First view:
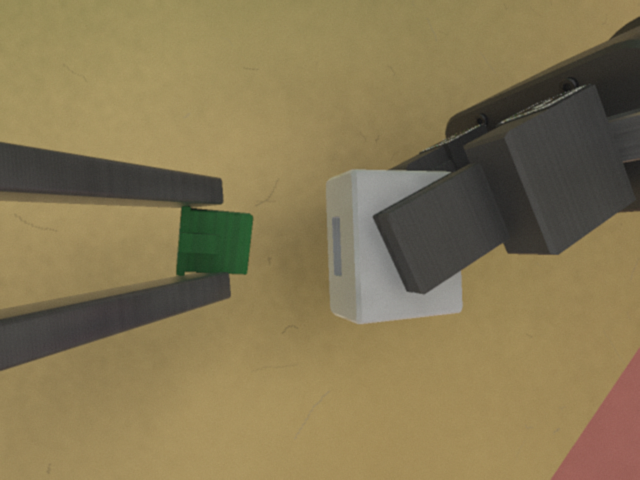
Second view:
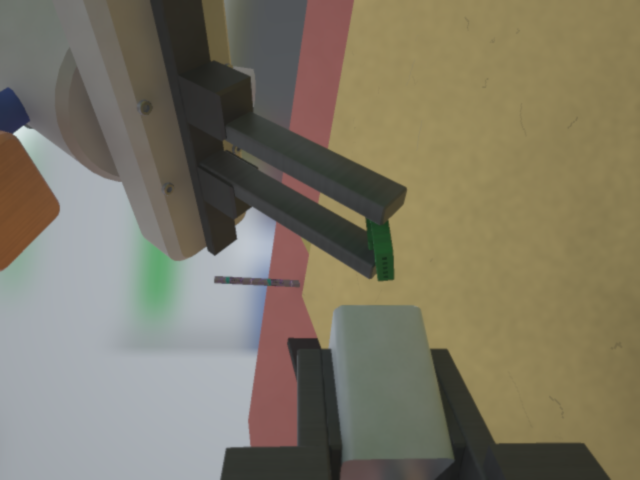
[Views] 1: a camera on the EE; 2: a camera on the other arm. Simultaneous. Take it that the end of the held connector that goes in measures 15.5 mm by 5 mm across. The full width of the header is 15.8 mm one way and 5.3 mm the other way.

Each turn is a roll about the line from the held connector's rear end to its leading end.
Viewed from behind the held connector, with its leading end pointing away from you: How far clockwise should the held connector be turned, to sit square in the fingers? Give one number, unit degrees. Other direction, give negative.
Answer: -12
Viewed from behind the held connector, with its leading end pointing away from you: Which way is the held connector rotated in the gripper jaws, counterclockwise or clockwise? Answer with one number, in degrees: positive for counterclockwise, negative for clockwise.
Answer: -12
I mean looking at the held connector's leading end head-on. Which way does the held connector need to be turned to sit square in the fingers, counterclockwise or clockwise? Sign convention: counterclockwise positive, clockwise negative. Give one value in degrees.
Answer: -12
